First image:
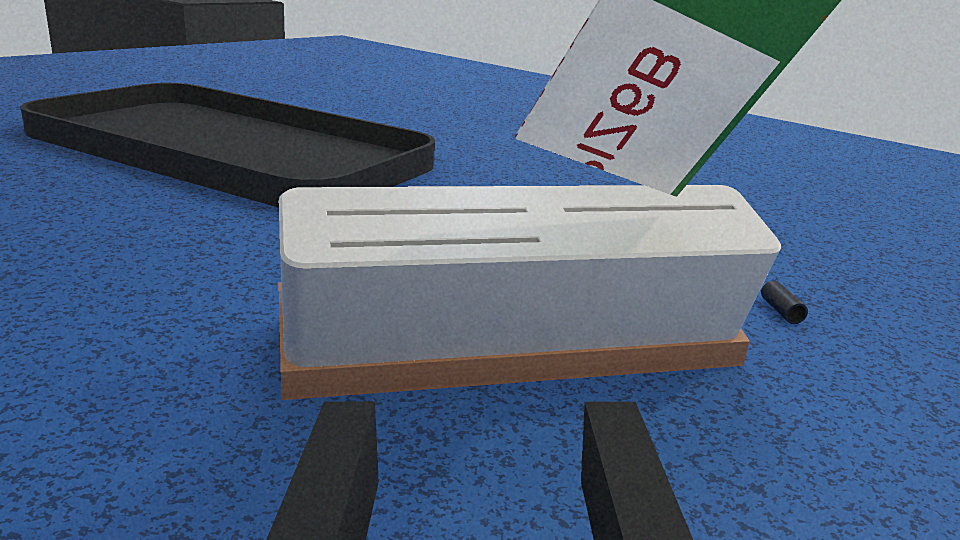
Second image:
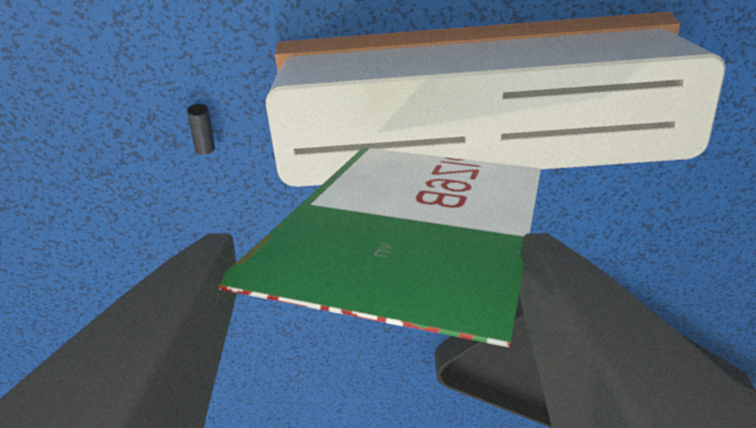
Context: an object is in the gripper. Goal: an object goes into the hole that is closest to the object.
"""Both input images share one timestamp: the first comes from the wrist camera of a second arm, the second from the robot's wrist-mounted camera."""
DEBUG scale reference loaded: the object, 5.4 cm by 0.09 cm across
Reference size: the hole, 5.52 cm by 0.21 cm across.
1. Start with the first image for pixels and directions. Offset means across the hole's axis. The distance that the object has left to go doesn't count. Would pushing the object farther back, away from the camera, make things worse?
No

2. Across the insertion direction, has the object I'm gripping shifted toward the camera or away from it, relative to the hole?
It has shifted toward the camera.

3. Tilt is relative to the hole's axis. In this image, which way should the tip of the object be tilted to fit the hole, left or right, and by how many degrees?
Right, 19 degrees

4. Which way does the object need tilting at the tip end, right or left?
Right

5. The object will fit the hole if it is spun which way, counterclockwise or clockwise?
counterclockwise

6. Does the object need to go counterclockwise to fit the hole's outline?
Yes

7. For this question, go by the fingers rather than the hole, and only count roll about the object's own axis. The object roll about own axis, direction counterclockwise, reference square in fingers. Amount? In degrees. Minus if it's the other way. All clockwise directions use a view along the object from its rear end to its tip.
-1

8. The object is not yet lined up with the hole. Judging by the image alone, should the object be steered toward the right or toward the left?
Toward the right

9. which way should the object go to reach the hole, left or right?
right
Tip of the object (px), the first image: (599, 168)
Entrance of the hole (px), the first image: (651, 207)
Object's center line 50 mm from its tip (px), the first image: (714, 11)
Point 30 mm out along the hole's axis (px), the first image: (683, 116)
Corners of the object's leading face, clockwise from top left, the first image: (518, 138), (671, 193), (672, 195), (519, 140)
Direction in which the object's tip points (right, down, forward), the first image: [-0.45, 0.66, 0.61]
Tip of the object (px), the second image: (448, 158)
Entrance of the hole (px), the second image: (379, 145)
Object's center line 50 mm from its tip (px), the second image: (404, 227)
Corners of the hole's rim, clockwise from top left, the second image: (294, 148), (465, 136), (465, 142), (295, 155)
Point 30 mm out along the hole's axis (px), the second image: (381, 188)
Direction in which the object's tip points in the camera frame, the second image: [0.30, -0.39, 0.87]
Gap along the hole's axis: 13.7 mm
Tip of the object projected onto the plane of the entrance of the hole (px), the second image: (443, 140)
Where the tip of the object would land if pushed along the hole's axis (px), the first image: (588, 209)
